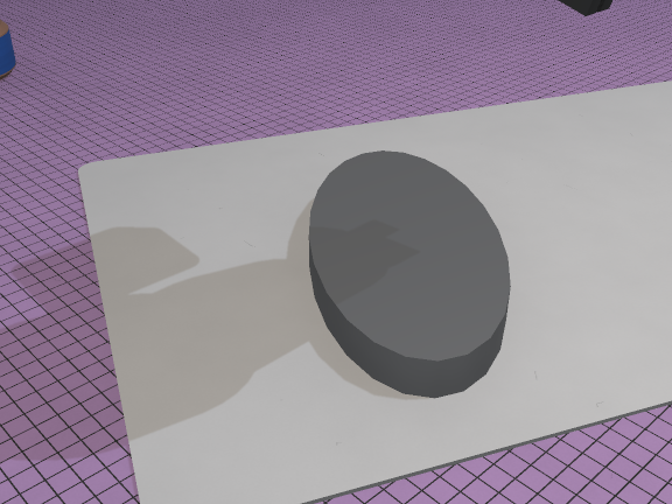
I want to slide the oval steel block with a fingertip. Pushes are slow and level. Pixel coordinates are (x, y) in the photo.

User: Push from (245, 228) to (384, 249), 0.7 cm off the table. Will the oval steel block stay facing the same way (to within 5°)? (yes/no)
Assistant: yes

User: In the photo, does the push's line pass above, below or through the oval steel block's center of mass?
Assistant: Through it

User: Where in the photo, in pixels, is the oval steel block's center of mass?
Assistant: (403, 249)

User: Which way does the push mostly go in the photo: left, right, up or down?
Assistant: right
